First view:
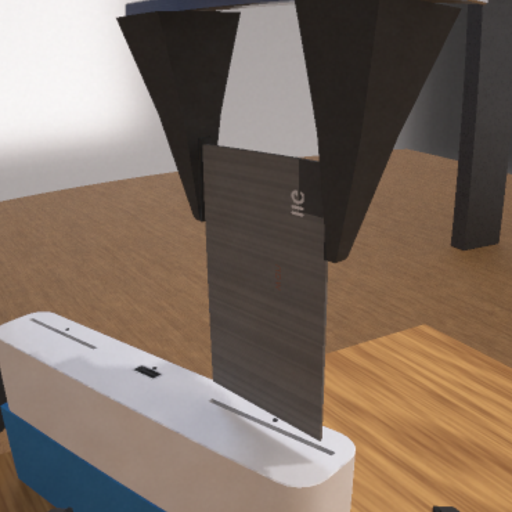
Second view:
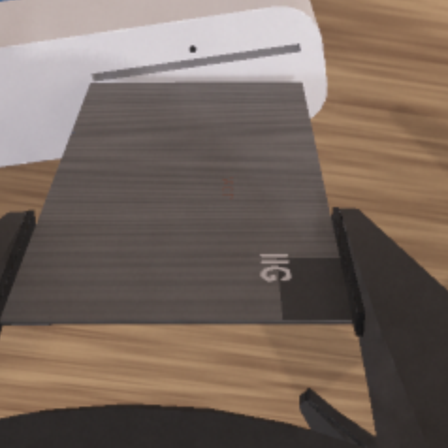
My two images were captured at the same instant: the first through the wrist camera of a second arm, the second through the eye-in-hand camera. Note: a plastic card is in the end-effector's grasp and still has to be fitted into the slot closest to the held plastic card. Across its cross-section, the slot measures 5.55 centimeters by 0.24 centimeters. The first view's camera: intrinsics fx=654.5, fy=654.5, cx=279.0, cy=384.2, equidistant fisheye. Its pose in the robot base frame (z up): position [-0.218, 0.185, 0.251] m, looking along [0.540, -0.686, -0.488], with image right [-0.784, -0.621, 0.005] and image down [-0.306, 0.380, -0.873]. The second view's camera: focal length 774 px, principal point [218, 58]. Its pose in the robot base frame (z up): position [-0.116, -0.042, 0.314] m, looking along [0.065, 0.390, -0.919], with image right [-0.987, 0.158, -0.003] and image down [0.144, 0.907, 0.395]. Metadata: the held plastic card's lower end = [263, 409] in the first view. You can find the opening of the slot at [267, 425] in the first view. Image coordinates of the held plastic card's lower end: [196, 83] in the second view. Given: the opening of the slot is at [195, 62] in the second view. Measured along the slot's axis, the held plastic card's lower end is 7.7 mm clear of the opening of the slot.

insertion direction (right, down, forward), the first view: [-0.01, 0.87, 0.49]
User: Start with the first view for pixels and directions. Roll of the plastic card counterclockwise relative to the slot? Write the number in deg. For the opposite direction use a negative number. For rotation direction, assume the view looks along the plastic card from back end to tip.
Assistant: -8
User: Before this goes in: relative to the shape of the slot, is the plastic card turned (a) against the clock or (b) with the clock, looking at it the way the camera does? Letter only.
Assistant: b
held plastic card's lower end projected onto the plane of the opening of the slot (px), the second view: [196, 71]
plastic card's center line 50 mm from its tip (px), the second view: [186, 192]
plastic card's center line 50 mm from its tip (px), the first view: [261, 268]
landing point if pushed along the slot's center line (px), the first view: [263, 428]
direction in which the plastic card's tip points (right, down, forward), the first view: [0.00, 0.87, 0.48]
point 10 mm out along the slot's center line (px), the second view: [194, 78]
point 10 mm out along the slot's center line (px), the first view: [267, 400]
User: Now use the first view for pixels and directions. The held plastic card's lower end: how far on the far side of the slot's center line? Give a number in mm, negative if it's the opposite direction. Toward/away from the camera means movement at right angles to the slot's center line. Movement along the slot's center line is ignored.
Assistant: -2
